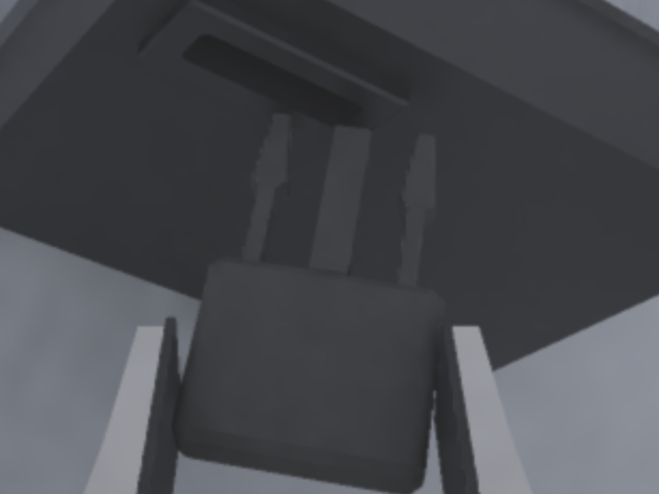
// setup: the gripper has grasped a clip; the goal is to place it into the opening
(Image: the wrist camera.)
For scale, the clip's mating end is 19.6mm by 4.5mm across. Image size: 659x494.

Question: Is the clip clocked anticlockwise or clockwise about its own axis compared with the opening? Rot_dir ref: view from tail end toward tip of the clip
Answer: Anticlockwise
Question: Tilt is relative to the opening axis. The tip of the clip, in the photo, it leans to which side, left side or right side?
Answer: right
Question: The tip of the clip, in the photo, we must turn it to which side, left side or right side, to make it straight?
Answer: left
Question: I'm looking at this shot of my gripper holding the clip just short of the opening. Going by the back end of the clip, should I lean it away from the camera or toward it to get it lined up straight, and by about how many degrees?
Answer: Toward the camera, 3.7°
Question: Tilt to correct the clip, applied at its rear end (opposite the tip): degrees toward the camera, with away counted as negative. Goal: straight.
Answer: 3.7°
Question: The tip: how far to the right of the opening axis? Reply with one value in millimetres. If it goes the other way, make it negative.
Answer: +9.0
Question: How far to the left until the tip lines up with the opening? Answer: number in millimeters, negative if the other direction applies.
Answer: +9.0
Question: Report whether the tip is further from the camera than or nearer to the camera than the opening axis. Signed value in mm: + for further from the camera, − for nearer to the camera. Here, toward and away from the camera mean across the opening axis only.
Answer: +6.6
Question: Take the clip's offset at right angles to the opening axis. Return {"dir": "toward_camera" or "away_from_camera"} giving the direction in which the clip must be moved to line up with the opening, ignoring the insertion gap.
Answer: {"dir": "toward_camera"}
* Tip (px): (353, 135)
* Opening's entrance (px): (274, 83)
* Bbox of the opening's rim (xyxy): [178, 31, 367, 130]
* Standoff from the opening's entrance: 1.2 mm
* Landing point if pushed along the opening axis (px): (354, 126)
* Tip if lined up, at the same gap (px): (273, 91)
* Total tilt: 6.7°
